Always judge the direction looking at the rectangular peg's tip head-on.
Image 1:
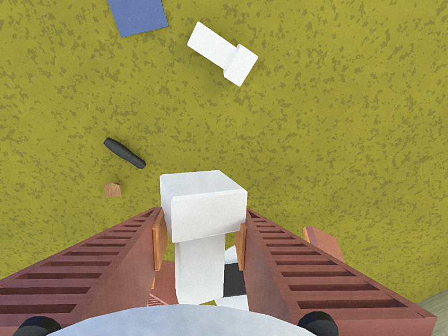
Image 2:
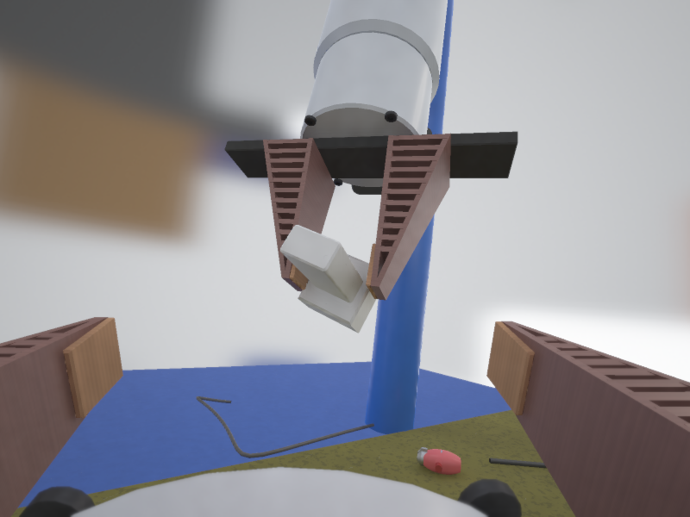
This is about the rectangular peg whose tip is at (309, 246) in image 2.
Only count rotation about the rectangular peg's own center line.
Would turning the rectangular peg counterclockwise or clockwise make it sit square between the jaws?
counterclockwise
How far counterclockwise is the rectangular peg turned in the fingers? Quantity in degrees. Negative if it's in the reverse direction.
-19.0
